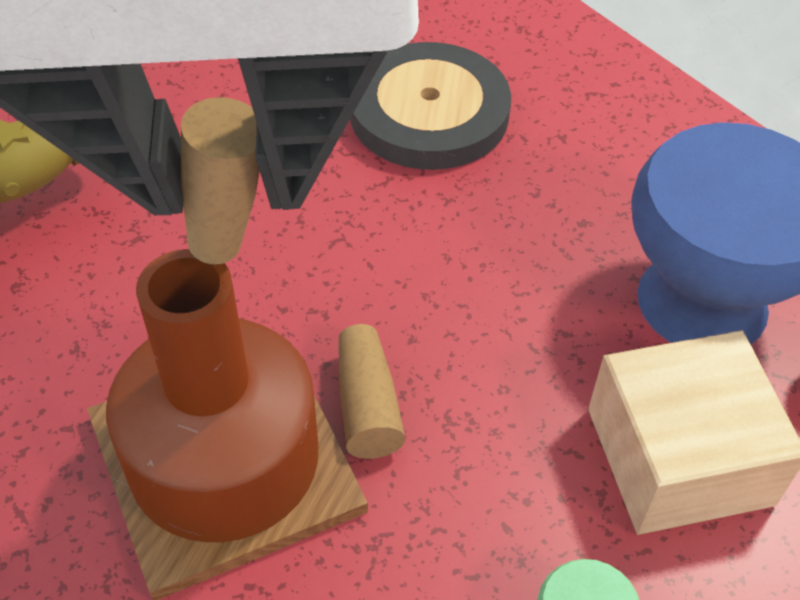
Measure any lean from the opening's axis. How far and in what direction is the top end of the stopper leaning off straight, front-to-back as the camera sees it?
4.8° toward the camera
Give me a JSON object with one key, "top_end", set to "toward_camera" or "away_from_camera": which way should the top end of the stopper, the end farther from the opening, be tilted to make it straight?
{"top_end": "away_from_camera"}
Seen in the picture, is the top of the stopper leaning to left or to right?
right
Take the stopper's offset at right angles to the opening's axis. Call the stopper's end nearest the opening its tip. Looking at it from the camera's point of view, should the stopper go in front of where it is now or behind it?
front
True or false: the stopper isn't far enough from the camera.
False
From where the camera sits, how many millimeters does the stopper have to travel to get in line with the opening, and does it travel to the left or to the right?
7.9 mm, to the left
